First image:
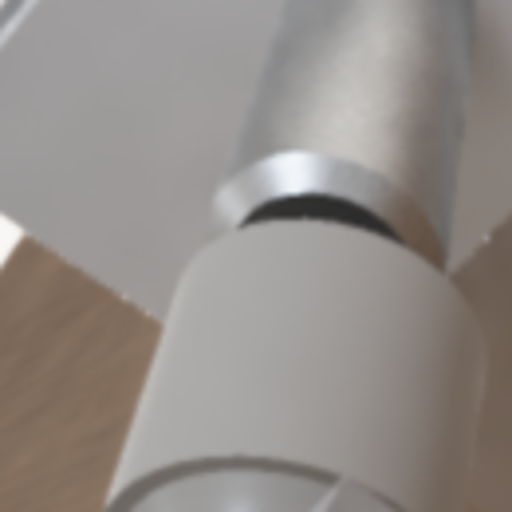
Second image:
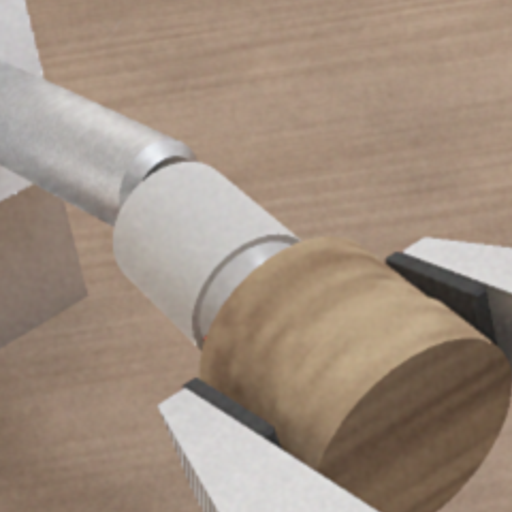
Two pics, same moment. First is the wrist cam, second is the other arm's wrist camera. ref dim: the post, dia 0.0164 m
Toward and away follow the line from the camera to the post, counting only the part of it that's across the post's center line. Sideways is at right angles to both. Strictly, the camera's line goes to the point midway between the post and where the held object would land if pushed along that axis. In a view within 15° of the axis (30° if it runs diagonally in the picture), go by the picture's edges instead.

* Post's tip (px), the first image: [324, 273]
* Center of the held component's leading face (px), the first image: [336, 338]
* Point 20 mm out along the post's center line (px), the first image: [288, 427]
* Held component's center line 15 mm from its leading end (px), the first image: [301, 486]
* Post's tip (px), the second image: [168, 195]
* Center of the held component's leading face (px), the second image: [172, 224]
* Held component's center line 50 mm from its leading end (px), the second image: [374, 409]
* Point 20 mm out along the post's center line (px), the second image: [258, 241]
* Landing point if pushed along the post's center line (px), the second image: [160, 218]
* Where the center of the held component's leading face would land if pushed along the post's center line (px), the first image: [340, 317]
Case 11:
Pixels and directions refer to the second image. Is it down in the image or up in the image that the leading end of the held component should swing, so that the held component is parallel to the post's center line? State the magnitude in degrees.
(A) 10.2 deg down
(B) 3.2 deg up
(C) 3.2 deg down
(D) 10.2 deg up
A
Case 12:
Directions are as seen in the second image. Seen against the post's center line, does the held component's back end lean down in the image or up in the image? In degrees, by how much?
Down, 10.2 deg
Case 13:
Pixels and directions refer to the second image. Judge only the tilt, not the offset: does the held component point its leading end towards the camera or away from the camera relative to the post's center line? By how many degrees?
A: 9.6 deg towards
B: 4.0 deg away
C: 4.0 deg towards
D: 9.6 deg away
B
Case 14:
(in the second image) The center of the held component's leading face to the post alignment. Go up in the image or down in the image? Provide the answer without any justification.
Up
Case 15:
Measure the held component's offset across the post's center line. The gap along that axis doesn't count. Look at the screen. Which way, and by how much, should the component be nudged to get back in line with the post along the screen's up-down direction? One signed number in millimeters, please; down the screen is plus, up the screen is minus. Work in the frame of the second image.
-3.6 mm
